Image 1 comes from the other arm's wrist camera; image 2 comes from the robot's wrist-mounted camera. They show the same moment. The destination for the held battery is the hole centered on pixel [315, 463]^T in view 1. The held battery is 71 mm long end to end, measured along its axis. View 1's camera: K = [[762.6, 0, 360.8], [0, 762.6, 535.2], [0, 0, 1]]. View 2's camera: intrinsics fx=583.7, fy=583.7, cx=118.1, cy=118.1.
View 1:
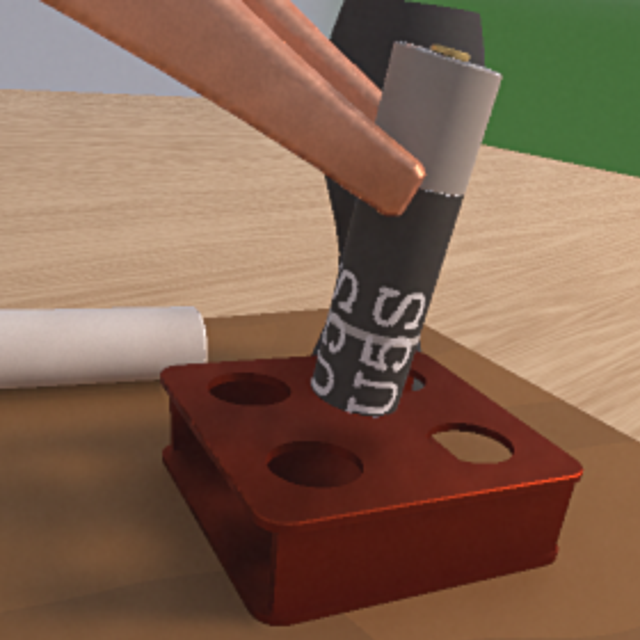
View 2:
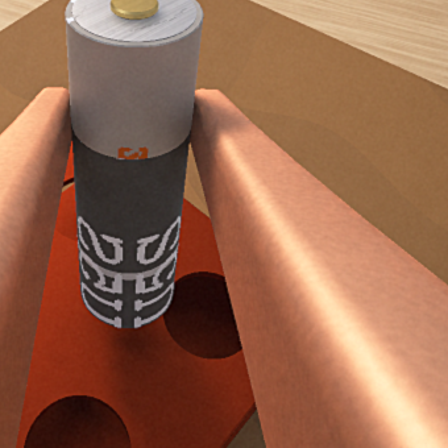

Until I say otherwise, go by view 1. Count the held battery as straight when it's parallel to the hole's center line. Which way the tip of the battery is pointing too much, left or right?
It points too much to the left.

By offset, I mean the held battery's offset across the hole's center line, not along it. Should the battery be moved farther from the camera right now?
No

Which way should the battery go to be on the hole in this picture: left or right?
left

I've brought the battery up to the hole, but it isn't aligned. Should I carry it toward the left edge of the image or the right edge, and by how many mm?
The left edge, 7.3 mm
